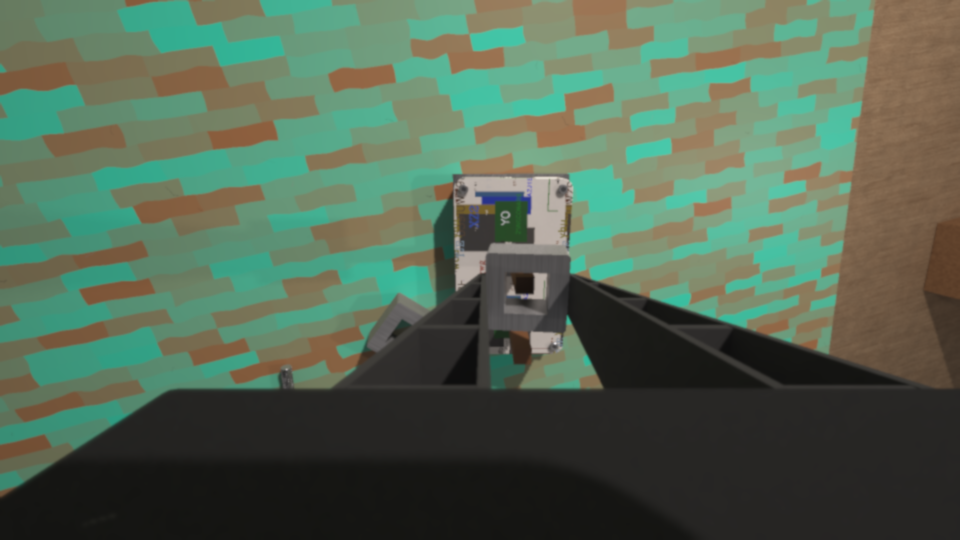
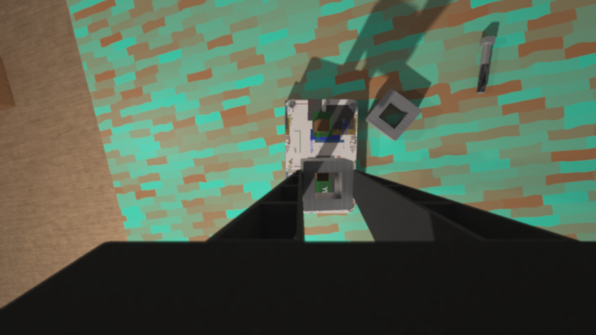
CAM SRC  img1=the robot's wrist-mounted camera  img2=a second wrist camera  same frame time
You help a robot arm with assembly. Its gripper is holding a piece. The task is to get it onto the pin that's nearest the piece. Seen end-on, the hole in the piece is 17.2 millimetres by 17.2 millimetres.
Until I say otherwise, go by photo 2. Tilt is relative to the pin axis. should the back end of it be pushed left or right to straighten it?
left
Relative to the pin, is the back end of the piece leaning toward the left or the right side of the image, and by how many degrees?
Toward the right side, 6 degrees
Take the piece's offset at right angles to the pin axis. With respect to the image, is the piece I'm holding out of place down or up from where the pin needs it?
down
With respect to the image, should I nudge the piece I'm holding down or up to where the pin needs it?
up
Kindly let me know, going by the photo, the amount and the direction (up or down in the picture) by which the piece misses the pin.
Down, 3 mm
